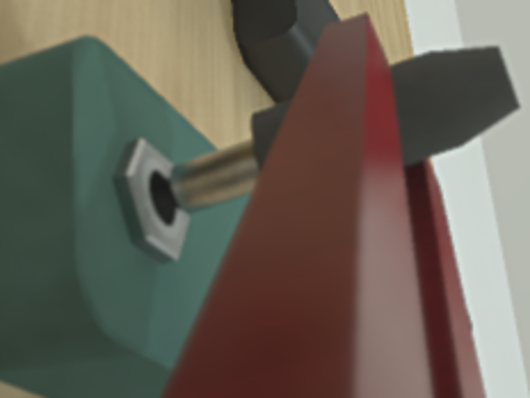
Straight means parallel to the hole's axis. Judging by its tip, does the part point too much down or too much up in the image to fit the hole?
down
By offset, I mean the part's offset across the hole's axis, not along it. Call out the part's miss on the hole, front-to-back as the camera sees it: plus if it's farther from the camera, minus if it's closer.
+3 mm
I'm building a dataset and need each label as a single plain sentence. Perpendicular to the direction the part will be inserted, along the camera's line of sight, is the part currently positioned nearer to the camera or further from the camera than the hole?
It is positioned further from the camera.
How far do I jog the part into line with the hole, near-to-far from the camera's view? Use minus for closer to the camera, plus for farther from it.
-3 mm
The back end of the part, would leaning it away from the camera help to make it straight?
No
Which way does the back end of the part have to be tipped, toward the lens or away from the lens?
Toward the lens
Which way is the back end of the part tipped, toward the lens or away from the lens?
Away from the lens
